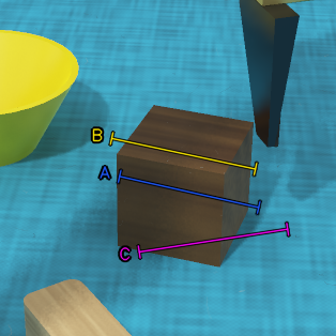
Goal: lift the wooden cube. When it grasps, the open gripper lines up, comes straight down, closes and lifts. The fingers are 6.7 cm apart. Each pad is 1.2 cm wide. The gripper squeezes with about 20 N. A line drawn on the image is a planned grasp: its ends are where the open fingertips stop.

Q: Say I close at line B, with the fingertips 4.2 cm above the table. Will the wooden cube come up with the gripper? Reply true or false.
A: true
